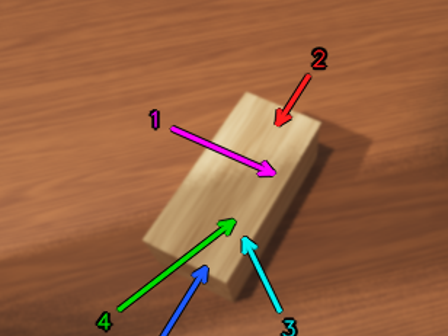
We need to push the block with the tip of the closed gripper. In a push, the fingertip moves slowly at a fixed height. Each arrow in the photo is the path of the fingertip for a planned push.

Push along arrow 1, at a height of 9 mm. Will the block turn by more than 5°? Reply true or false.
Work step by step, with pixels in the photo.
The push goes from (172, 128) to (272, 173).
In the photo, it goes mostly right.
The center of mass is at (240, 194). Projected to the push's height, it's at (240, 199).
The push's line passes above the center of mass.
Pushing right, above the center of mass, turns it clockwise.
Answer: true
